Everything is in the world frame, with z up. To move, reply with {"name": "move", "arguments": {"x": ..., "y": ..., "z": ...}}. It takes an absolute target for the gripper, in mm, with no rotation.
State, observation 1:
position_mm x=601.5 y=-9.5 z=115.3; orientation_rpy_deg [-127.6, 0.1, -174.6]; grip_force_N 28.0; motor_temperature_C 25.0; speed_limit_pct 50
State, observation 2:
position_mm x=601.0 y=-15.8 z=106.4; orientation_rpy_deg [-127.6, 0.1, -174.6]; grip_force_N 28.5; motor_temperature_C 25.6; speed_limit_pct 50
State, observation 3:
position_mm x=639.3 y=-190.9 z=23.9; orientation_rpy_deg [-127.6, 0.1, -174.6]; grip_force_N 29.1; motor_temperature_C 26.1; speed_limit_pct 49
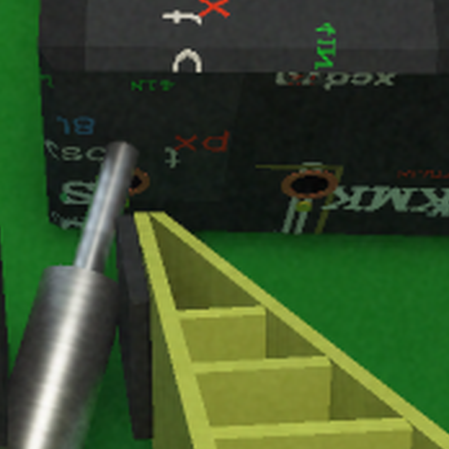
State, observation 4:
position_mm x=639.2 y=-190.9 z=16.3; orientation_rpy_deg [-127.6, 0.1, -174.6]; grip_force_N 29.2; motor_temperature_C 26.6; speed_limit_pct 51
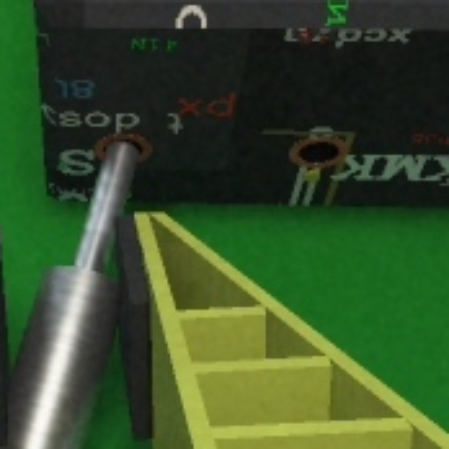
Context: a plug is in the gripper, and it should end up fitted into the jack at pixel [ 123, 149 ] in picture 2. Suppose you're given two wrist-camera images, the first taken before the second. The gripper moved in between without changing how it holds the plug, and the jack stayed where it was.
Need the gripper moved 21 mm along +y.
{"name": "move", "arguments": {"x": 639.2, "y": -169.9, "z": 16.3}}
